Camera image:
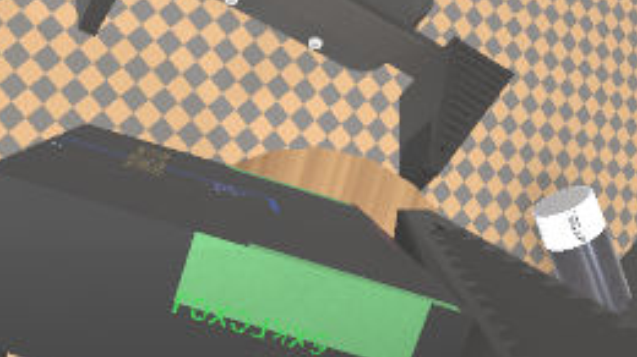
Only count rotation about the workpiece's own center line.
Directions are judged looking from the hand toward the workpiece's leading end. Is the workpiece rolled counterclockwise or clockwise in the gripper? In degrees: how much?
17° clockwise
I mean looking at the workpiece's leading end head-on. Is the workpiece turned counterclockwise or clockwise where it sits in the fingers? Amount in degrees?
17° counterclockwise
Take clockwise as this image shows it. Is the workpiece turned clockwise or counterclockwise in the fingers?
Clockwise
